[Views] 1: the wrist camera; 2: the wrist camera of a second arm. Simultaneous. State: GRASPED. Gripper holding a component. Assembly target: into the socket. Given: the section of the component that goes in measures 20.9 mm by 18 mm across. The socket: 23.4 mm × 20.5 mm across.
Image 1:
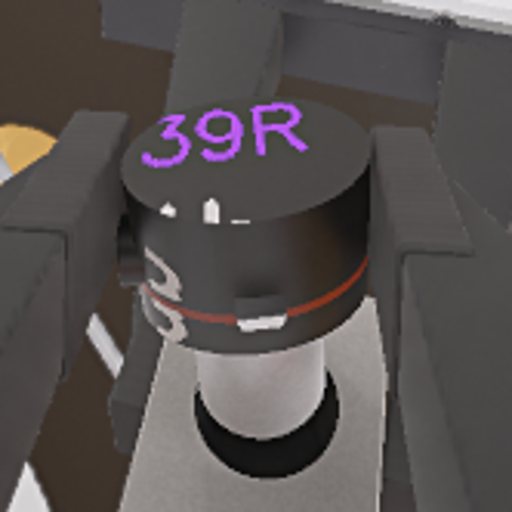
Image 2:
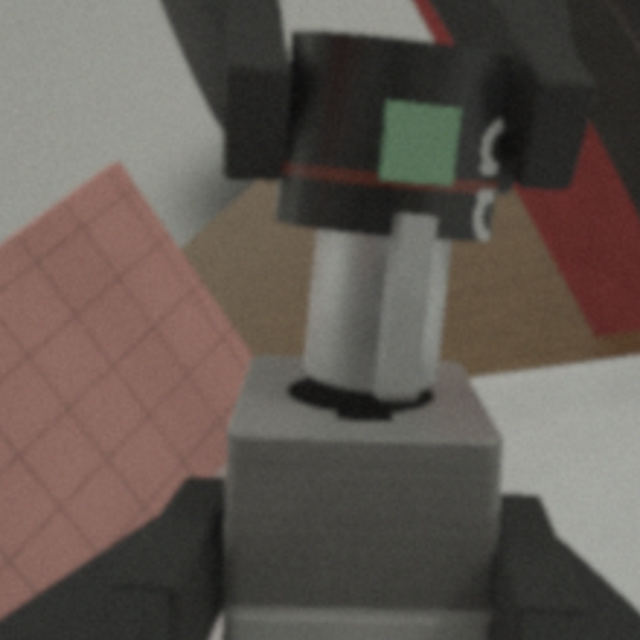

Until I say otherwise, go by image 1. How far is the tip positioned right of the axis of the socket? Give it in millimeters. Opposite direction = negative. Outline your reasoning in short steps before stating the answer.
Tip at (262, 377), socket at (266, 402)
Gap along the axis ≈ 2.9 mm
Pushed straight in, it lands at (261, 389)
Its miss has a component of 5.2 px left
Scale that way ≈ 7.04 px/mm
Offset = 5.2 / 7.04 = 0.7 mm
Answer: -0.7

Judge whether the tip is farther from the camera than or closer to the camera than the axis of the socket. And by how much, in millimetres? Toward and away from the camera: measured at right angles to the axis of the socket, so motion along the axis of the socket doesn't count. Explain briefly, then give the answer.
Image 1: tip at (262, 377), socket at (266, 402)
Image 2: tip at (369, 374), socket at (360, 391)
Let g be the gap along the axis, d the offset away from image 1's camera, and s the offset to the right in image 1
s ≈ -0.7 mm
In image 1 it looks 3.1 mm out along the axis: 0.5 g + 0.87 d = 3.1
In image 2 it looks 2.3 mm out along the axis: 0.96 g - 0.27 d - 0.05 s = 2.3
Solving: g = 2.9 mm, d = 1.9 mm
Answer: 1.9 mm farther

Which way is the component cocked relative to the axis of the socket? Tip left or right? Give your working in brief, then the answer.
Tip at (262, 377)
30 mm back along its center line: (251, 234)
If it were straight, that would be at (266, 236)
The difference has a component of 14.3 px left
At about 7.93 px/mm, that's 14.3 / 7.93 = 1.8 mm
Its back end leans asin(1.8 / 30) = 3° that way, so its tip points right
Answer: Right

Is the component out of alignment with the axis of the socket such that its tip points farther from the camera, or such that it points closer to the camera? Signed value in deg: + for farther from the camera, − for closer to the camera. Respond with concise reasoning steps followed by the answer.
If it were straight, the component would be seen about 31° from end-on
It's seen about 32° from end-on
Its back end leans 32 - 31 = 1° farther from the camera, so its tip points closer to the camera
Answer: -1

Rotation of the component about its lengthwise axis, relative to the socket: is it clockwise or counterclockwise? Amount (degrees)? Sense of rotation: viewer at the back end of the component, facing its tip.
16 degrees counterclockwise

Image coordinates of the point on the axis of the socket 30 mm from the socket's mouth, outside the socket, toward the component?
(271, 265)

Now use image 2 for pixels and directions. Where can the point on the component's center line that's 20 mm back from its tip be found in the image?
(384, 228)

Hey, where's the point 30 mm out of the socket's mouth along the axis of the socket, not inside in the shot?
(369, 173)

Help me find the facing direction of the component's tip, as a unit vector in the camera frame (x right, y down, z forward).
[-0.10, 0.99, 0.11]

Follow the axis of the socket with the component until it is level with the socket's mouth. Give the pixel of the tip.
(368, 395)
